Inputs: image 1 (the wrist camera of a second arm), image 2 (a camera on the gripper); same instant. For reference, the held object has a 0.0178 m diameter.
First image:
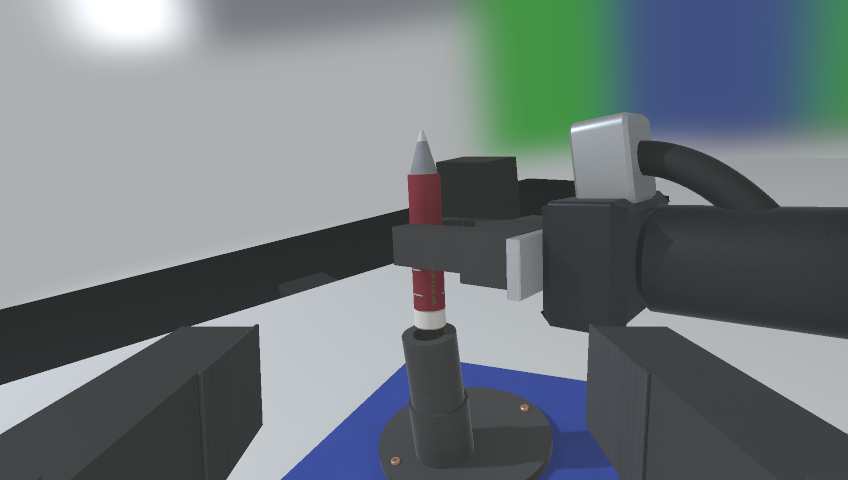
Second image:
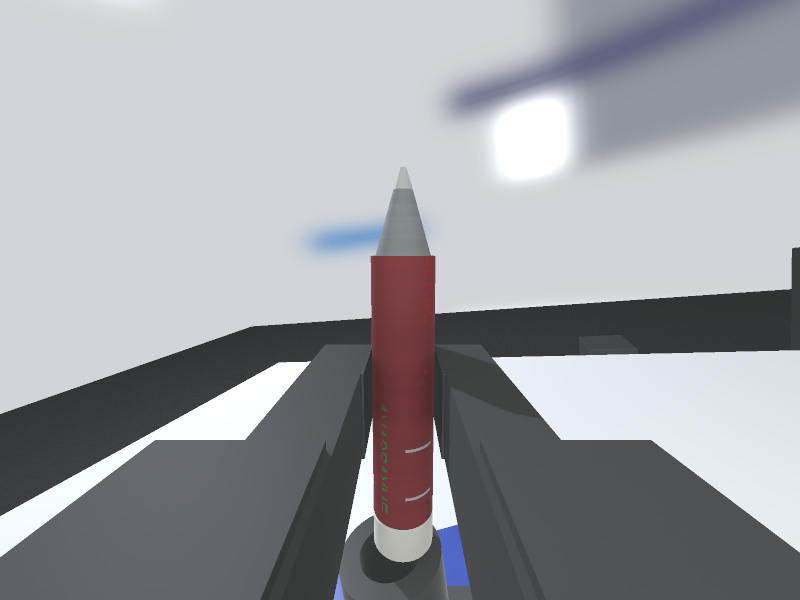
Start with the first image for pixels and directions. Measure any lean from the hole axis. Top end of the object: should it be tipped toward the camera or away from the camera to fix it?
toward
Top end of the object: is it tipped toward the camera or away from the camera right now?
away
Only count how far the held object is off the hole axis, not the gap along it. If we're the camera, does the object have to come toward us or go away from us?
toward us
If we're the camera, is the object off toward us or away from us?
away from us
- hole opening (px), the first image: (428, 333)
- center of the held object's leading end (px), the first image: (430, 325)
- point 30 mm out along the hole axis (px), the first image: (421, 282)
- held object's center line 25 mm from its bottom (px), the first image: (428, 282)
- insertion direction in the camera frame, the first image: [0.13, 0.96, 0.25]
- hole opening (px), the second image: (390, 551)
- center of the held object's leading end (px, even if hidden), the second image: (403, 536)
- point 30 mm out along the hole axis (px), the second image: (376, 459)
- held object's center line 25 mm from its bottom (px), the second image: (403, 460)
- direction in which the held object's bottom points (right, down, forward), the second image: [0.00, 0.99, 0.12]
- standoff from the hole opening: 2.4 mm
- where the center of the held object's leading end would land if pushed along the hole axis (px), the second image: (404, 544)
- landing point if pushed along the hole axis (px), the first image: (431, 329)
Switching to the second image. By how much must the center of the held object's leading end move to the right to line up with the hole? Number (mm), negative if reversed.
-4.4
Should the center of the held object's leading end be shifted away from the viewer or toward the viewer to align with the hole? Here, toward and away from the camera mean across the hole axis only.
toward
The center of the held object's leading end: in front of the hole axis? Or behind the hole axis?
behind
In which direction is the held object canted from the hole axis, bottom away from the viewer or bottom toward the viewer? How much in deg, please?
1° away
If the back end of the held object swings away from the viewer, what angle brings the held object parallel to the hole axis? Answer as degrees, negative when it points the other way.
1
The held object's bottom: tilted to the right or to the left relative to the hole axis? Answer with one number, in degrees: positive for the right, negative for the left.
-8
